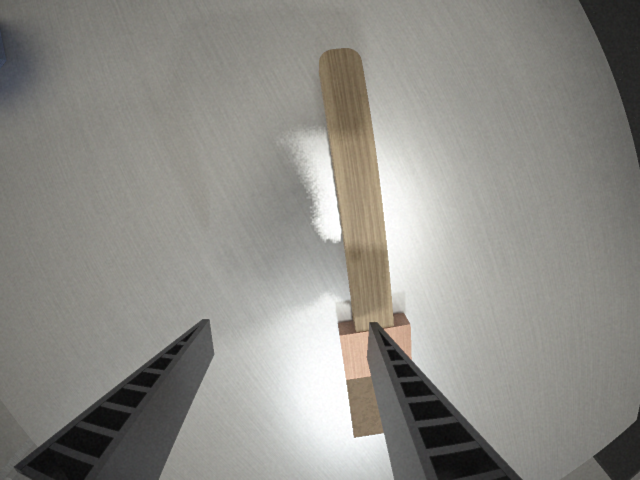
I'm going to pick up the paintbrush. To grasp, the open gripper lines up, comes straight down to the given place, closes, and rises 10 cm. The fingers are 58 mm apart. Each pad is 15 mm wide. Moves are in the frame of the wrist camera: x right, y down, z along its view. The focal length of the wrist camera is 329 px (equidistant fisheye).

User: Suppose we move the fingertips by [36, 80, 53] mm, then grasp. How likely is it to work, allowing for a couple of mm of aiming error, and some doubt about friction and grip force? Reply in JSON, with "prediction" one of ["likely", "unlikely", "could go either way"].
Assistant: {"prediction": "unlikely"}

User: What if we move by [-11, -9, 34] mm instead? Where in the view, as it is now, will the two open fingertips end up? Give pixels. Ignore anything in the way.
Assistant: [211, 297] and [333, 299]

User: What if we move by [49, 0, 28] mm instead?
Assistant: [338, 321] and [459, 317]

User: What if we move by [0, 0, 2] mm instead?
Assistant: [213, 335] and [367, 338]

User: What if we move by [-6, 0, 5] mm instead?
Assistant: [200, 332] and [349, 336]

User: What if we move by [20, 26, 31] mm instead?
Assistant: [276, 372] and [398, 370]

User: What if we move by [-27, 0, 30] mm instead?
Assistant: [180, 316] and [300, 321]
